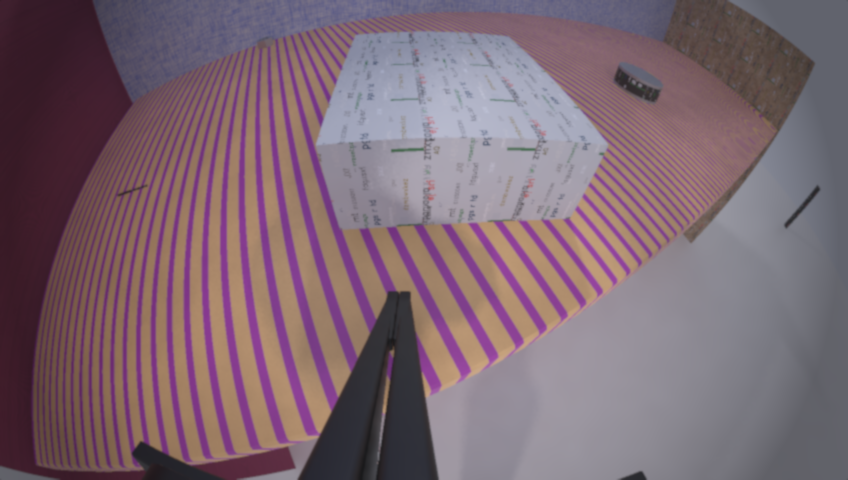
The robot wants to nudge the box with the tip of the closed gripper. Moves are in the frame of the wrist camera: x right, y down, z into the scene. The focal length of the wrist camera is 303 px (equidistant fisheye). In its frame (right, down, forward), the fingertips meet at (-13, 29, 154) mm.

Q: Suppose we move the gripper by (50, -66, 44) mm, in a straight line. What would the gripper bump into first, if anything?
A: The box
